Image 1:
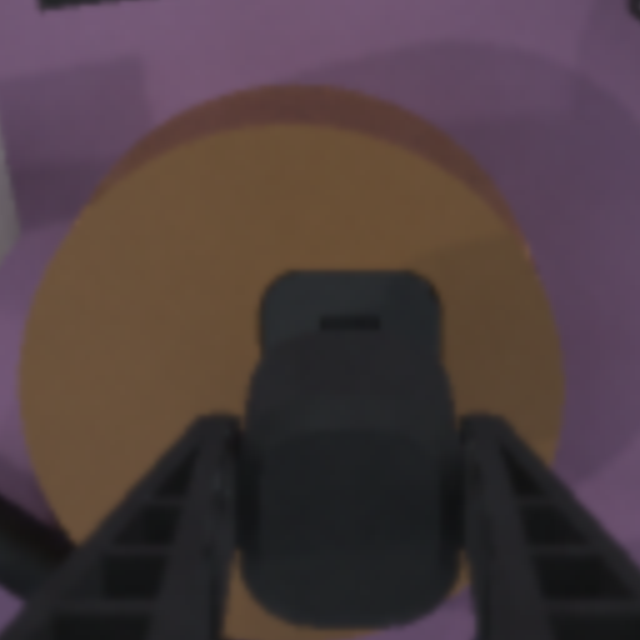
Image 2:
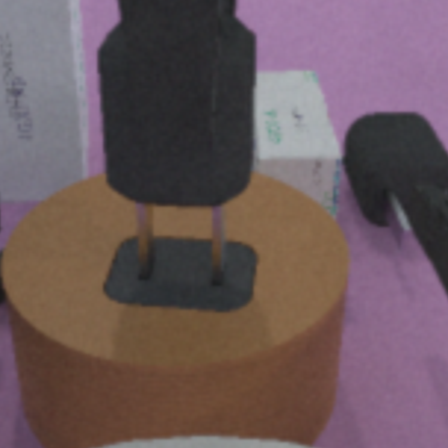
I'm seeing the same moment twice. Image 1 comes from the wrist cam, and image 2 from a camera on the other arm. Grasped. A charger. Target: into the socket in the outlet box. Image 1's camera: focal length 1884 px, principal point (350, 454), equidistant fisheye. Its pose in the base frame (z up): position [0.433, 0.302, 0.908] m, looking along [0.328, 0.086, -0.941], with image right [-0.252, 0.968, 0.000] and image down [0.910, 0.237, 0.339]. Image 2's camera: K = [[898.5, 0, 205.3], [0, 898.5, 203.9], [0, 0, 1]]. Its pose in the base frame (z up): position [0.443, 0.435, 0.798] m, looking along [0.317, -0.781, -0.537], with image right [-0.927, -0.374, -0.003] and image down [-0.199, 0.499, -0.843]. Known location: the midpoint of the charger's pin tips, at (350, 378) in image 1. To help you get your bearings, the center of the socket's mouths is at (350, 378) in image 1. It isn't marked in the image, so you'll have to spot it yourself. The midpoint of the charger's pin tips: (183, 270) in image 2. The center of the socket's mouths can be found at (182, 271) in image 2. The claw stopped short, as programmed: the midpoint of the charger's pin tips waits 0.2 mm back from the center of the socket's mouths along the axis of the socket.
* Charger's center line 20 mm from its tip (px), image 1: (350, 436)
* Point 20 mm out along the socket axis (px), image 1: (350, 436)
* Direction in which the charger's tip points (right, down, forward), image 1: [0.00, -0.34, 0.94]
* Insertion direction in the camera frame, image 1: [0.00, -0.34, 0.94]
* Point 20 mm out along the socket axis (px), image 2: (180, 173)
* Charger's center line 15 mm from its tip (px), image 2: (181, 198)
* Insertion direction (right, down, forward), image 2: [0.00, 0.84, 0.54]
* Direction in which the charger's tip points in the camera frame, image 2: [0.00, 0.84, 0.54]
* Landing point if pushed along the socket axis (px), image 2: (183, 270)
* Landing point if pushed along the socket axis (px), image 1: (350, 377)
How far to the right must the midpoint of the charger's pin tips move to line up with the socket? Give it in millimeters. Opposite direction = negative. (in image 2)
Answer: -0.1
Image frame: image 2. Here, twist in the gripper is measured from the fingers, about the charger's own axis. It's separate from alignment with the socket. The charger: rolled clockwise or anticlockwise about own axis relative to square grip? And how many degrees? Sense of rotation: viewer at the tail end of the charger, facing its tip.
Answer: 0.0°
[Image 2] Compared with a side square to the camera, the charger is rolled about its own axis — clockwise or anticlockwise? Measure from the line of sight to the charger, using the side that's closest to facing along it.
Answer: Clockwise
